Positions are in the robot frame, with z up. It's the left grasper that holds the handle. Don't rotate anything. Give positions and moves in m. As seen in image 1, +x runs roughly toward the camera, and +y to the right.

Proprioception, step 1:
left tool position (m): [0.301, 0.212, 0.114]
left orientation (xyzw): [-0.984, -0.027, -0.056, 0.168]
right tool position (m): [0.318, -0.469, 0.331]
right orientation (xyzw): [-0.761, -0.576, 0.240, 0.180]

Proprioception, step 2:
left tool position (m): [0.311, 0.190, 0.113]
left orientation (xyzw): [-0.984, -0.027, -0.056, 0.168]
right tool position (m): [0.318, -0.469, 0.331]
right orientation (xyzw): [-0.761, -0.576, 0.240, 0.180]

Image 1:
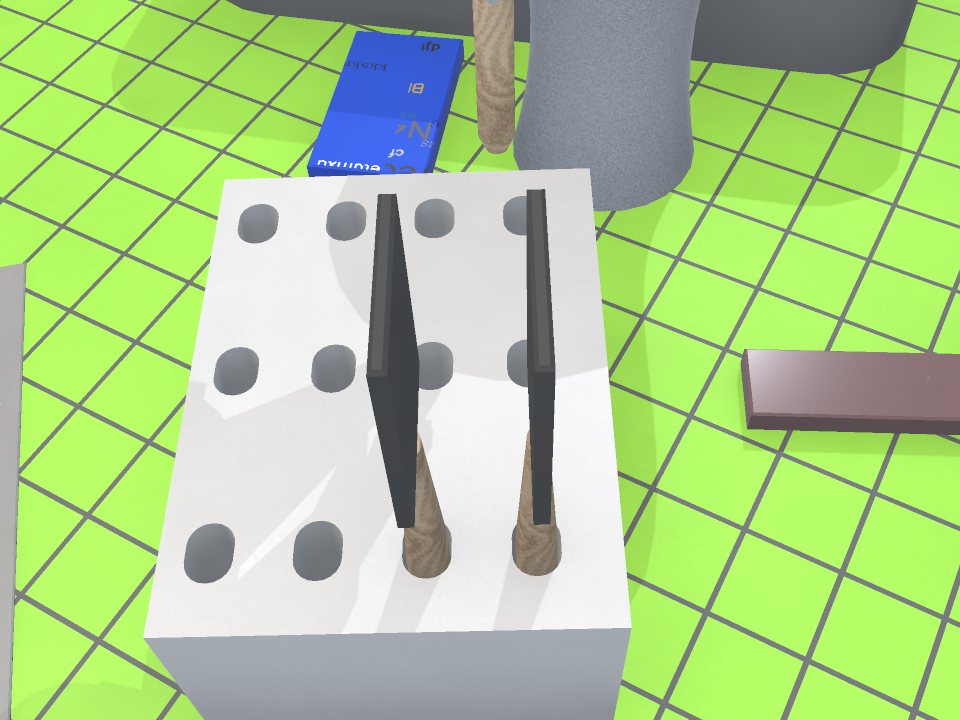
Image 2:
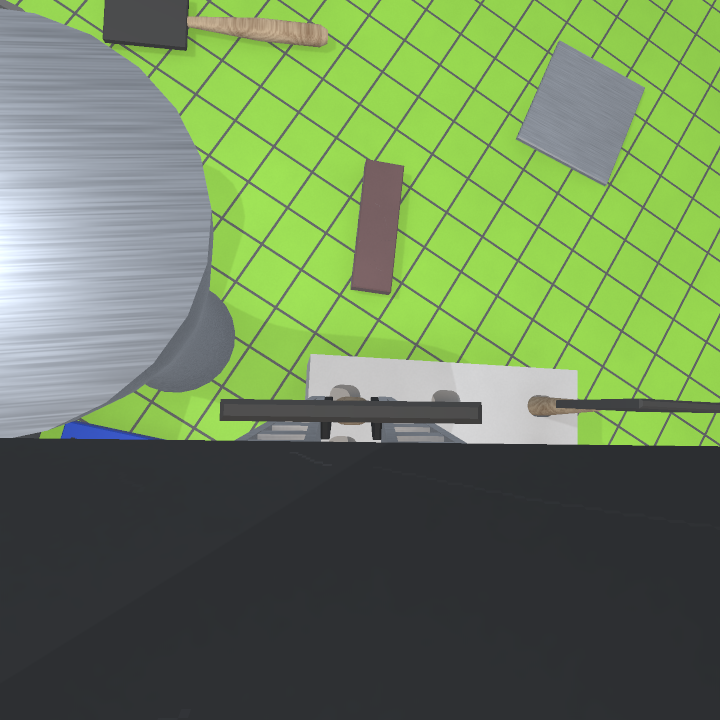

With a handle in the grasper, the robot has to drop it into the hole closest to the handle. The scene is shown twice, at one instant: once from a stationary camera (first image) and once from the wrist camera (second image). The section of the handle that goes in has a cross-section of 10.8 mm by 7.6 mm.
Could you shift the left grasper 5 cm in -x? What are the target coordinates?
[0.261, 0.190, 0.113]
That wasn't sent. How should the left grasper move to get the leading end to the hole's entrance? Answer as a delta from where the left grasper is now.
[0.000, 0.005, -0.022]
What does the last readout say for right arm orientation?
[-0.761, -0.576, 0.240, 0.180]
